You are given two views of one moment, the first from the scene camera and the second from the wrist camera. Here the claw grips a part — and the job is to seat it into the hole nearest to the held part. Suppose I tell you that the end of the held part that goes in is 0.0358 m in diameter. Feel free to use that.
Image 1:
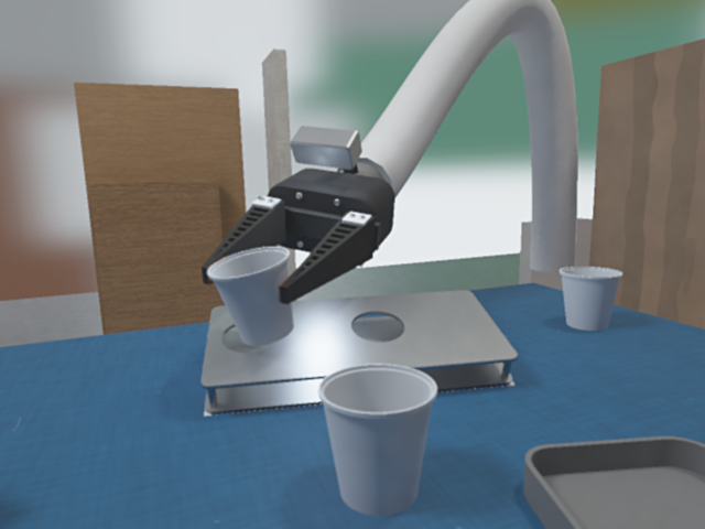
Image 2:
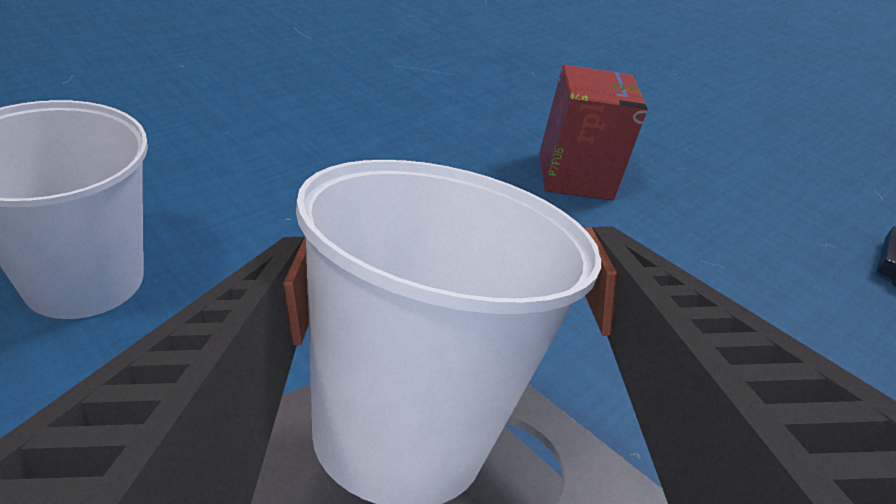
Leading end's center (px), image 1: (268, 331)
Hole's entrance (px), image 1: (250, 335)
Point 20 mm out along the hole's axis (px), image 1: (248, 311)
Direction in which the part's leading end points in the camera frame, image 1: [0.18, 0.92, 0.34]
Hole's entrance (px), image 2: (472, 469)
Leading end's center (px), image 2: (398, 438)
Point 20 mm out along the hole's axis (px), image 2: (470, 392)
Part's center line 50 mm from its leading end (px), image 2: (450, 226)
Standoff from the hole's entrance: 8.1 mm
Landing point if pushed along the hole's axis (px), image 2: (401, 468)
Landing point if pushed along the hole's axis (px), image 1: (268, 341)
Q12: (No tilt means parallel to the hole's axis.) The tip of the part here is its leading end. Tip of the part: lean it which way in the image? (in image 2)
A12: Right
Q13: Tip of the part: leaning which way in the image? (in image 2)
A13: Left
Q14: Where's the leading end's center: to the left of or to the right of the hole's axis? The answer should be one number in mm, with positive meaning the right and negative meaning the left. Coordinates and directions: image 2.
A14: -15.1
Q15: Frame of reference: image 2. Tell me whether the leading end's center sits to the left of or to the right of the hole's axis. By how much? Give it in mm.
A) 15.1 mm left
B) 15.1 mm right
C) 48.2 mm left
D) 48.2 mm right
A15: A
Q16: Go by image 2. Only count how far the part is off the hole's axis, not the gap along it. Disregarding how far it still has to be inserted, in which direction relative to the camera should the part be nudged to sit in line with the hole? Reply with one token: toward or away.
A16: toward
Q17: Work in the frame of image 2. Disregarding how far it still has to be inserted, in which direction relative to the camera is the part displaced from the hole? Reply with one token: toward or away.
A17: away
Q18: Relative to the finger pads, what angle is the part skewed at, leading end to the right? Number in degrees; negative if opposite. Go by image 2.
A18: -14
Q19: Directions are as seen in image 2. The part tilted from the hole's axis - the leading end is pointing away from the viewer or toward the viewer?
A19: Away
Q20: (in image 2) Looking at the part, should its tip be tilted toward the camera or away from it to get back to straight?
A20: toward
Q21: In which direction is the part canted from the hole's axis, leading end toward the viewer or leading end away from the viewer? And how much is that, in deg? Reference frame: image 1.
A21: Toward, 10 deg
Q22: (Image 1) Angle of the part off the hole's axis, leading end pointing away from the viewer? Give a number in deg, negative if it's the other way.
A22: -10
